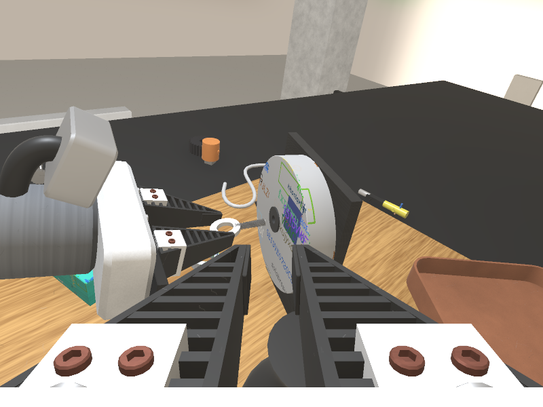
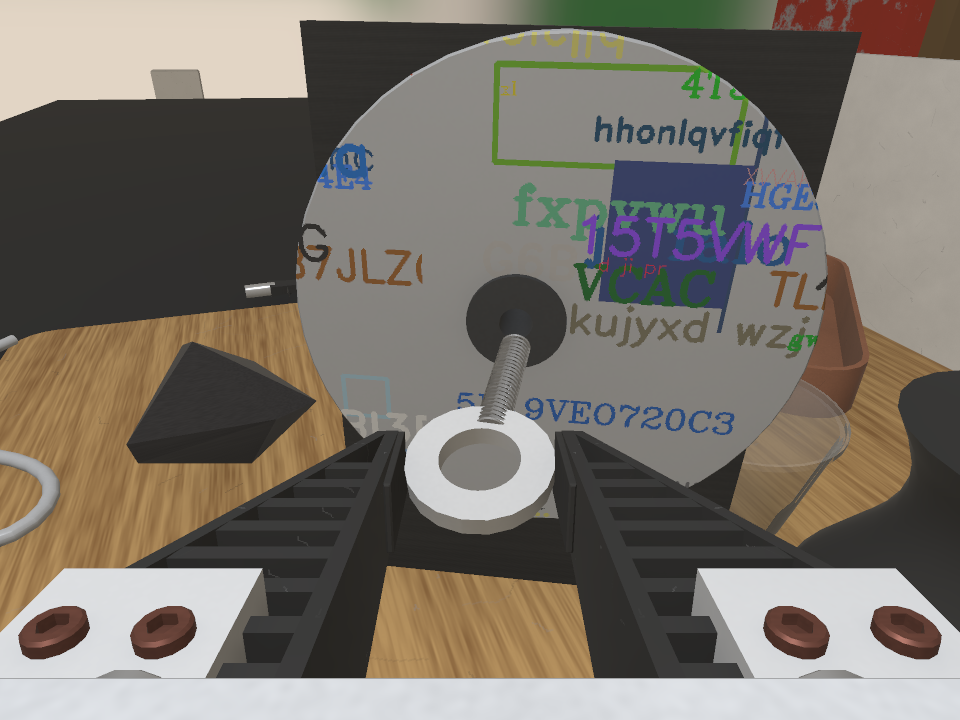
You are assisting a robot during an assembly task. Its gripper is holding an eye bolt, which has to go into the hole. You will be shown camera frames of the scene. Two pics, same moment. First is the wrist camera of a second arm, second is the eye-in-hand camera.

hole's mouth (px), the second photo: [515, 324]

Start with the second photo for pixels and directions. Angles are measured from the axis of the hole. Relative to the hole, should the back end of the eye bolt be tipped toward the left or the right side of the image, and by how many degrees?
Toward the right side, 5 degrees

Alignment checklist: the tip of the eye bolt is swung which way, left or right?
right
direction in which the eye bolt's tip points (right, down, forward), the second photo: [0.22, -0.62, 0.75]

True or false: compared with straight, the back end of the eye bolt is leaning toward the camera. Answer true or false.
false

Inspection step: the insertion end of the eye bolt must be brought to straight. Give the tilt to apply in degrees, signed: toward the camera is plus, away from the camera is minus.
-11°
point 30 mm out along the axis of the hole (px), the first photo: [236, 222]
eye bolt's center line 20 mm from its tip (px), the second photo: [494, 416]
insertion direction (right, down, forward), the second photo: [0.11, -0.48, 0.87]
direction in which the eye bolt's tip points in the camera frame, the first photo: [0.98, -0.16, 0.15]
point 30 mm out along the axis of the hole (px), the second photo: [503, 404]
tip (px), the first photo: [265, 222]
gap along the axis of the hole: 7.0 mm
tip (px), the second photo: [515, 345]
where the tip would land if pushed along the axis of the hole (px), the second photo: [518, 329]
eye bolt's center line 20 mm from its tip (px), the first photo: [239, 226]
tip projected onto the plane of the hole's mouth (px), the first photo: [273, 221]
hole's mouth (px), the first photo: [273, 219]

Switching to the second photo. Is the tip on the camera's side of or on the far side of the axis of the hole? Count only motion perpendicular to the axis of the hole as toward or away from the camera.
far side

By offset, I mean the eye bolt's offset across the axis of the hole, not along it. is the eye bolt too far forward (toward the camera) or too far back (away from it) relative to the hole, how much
too far back, 1.2 mm
